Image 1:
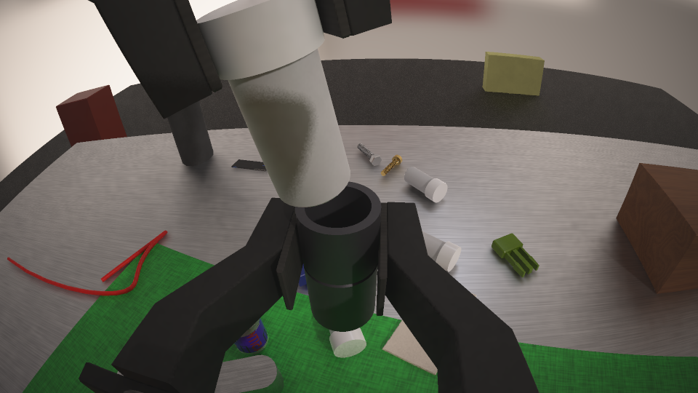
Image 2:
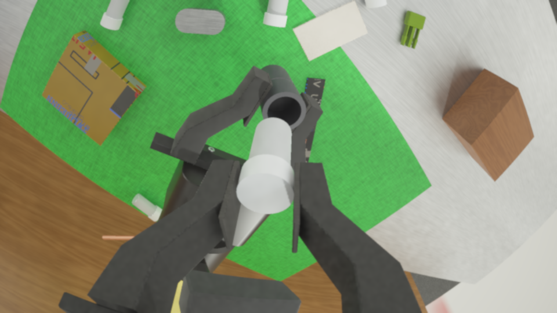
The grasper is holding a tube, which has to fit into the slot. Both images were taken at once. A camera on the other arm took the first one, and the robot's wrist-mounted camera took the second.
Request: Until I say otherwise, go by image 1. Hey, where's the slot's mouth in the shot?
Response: (337, 205)
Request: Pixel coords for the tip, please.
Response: (314, 182)
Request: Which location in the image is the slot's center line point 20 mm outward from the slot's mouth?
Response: (335, 141)
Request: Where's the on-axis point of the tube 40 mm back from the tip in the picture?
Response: (258, 21)
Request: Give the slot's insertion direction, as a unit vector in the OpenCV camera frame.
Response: [0.02, 0.80, 0.60]
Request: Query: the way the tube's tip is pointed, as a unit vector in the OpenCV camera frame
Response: [0.21, 0.72, 0.67]
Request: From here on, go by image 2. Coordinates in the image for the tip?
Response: (273, 132)
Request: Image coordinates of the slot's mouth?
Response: (284, 112)
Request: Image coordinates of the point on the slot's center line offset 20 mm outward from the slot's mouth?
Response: (291, 131)
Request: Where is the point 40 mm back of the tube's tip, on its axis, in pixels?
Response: (266, 187)
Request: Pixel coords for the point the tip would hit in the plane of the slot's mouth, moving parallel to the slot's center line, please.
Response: (270, 120)
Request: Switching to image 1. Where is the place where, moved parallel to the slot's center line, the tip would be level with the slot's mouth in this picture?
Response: (318, 222)
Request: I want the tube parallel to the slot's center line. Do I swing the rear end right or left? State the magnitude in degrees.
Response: Right, 11 deg
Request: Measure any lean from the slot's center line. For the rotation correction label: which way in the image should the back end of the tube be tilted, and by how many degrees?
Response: Right, 11°
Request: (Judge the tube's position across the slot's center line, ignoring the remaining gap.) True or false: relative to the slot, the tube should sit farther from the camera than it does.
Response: True
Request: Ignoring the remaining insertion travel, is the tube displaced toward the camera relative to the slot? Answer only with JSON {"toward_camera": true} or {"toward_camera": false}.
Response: {"toward_camera": true}
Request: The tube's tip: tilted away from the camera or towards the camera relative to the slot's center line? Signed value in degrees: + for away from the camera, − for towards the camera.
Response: 5
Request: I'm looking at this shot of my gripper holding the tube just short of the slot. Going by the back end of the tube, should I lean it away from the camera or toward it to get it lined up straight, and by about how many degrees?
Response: Away from the camera, 5°
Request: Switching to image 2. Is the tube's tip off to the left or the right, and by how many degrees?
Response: The right, 12°
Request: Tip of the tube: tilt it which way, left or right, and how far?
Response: 12° to the left
